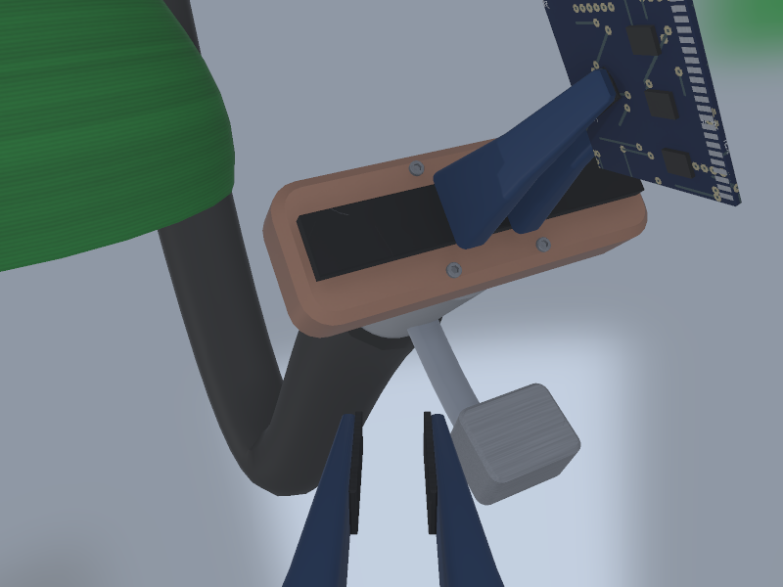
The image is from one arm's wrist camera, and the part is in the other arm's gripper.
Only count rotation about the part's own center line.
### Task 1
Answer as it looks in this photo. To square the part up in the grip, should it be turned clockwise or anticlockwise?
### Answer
clockwise

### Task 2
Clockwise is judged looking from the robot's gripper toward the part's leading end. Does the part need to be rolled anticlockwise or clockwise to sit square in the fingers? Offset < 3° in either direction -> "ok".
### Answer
anticlockwise

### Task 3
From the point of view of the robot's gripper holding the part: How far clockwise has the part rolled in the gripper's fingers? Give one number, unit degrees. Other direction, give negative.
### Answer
20
